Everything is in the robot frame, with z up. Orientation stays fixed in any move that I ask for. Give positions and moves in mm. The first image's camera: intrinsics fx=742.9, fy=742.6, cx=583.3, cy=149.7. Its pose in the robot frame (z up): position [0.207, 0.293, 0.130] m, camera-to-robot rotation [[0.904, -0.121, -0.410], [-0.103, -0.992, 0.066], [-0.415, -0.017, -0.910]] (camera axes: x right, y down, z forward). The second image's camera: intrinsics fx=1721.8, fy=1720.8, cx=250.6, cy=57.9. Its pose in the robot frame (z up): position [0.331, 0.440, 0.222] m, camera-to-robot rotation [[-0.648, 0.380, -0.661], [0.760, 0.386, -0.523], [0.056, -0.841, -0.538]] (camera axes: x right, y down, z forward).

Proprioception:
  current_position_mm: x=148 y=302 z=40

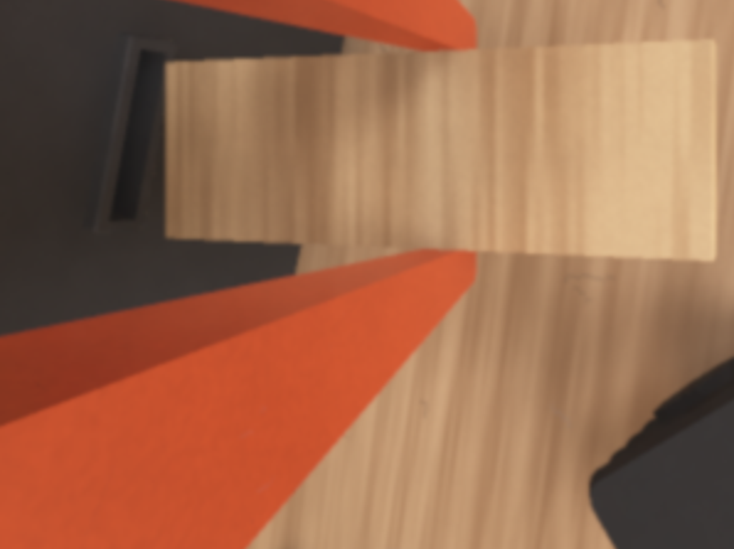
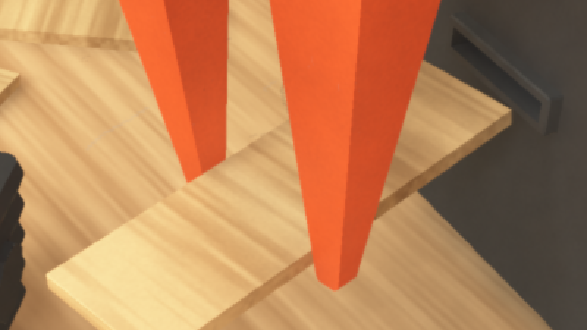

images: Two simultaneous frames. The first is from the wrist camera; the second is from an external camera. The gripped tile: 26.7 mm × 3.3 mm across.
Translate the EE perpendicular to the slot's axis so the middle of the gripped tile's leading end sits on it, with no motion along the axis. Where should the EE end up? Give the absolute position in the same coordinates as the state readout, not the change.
x=148 y=302 z=40
